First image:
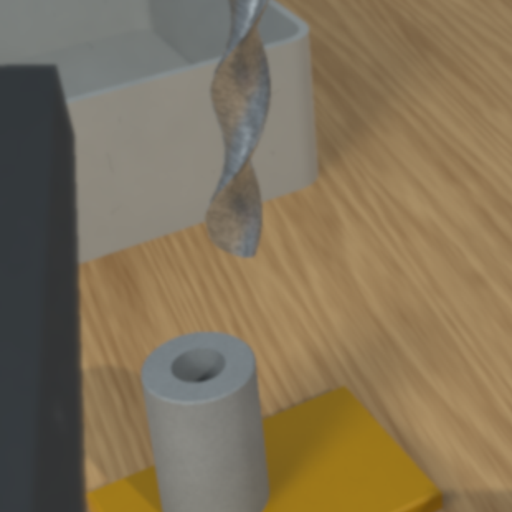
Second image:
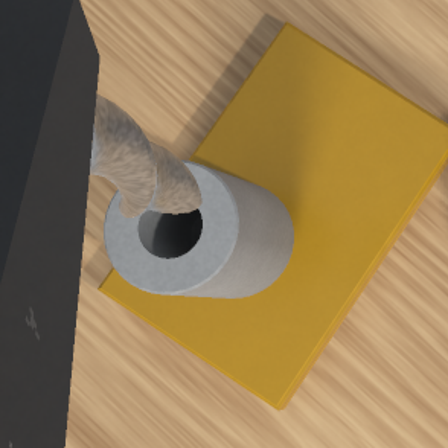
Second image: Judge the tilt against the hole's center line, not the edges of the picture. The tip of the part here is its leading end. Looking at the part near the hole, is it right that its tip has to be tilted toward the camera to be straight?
Yes
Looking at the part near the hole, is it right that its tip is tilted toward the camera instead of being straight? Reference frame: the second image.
No
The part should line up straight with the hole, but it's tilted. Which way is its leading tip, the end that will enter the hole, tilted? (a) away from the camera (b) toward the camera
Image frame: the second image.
a
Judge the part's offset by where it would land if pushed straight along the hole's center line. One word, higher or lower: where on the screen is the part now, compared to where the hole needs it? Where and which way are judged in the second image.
higher
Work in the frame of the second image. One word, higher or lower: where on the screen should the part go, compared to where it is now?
lower
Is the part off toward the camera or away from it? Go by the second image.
toward
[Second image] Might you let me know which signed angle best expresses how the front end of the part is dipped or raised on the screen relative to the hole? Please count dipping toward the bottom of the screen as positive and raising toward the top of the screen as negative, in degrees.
+6°
